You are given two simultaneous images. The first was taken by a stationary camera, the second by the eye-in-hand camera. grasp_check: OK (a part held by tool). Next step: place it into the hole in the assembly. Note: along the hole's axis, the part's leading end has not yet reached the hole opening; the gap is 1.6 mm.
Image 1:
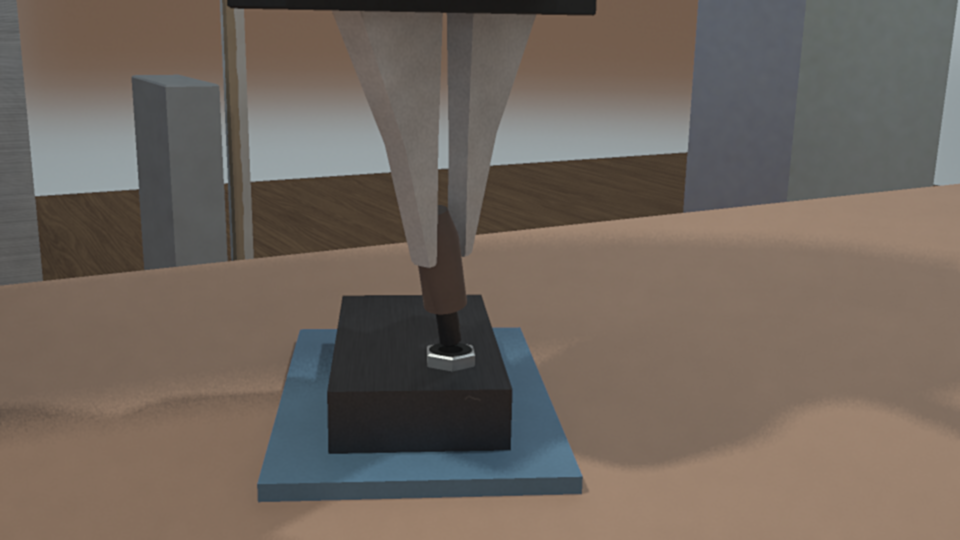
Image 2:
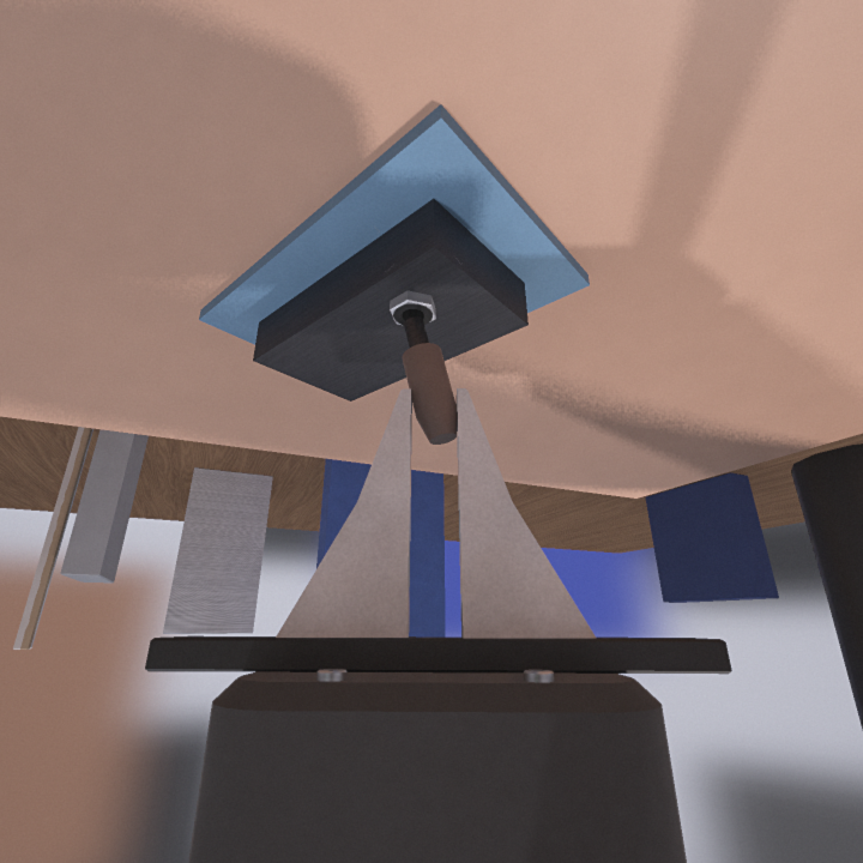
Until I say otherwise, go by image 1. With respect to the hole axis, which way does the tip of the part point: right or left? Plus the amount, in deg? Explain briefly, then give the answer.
Tip at (450,343)
20 mm back along its center line: (441,270)
If it were straight, that would be at (451,265)
The difference has a component of 10.5 px left
At about 4.13 px/mm, that's 10.5 / 4.13 = 2.5 mm
Its back end leans asin(2.5 / 20) = 7° that way, so its tip points right
So: right, 7°

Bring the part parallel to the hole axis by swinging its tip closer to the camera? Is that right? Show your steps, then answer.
If it were straight, the part would be seen about 71° from end-on
It's seen about 61° from end-on
Its back end leans 71 - 61 = 10° closer to the camera, so its tip points farther from the camera
So: yes
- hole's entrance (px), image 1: (450,349)
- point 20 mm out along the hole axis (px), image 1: (451,271)
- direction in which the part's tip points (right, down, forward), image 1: [0.10, 0.90, 0.42]
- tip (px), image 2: (413,320)
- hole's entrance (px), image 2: (413,315)
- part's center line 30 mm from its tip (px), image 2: (438,418)
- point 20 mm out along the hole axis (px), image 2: (412,380)
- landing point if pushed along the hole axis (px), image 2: (413,315)
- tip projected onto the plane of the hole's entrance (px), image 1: (450,349)
